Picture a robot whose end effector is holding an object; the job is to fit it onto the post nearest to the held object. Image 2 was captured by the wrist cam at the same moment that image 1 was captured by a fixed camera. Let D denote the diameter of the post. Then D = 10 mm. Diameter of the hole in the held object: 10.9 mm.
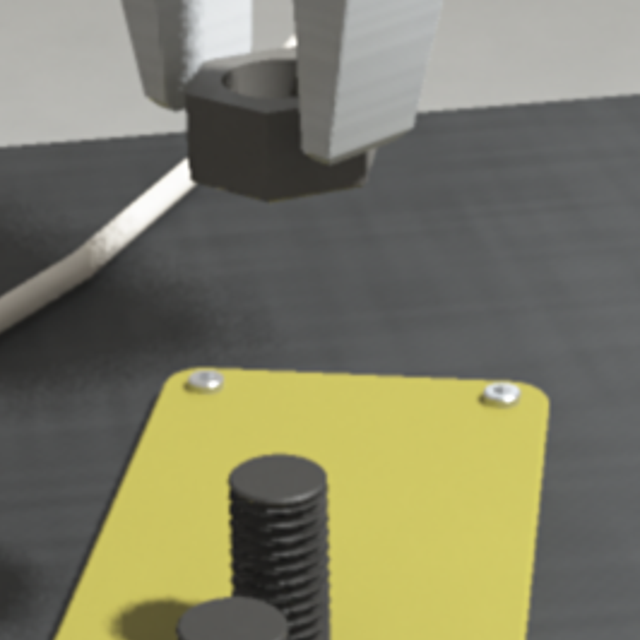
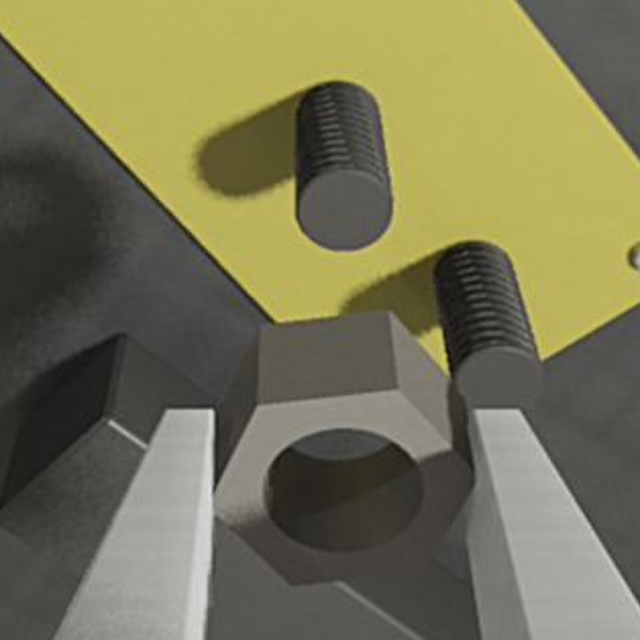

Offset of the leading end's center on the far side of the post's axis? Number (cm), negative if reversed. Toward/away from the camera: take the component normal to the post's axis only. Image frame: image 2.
-0.35

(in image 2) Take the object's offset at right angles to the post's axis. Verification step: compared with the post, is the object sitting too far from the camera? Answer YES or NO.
NO
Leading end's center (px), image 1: (283, 166)
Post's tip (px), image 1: (277, 475)
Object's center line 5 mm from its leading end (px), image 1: (282, 114)
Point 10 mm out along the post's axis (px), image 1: (275, 382)
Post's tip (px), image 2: (344, 212)
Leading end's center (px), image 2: (338, 402)
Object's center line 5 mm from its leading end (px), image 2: (341, 453)
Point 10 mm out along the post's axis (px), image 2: (349, 274)
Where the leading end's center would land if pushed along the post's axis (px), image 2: (326, 182)
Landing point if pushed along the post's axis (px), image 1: (290, 457)

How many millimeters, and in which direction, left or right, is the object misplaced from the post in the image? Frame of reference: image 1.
1.3 mm, right

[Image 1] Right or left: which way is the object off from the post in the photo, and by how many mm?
Right, 1.3 mm

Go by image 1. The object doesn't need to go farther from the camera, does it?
No, it doesn't.

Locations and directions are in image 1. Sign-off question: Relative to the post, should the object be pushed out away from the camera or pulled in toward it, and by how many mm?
In toward the camera, 3.7 mm
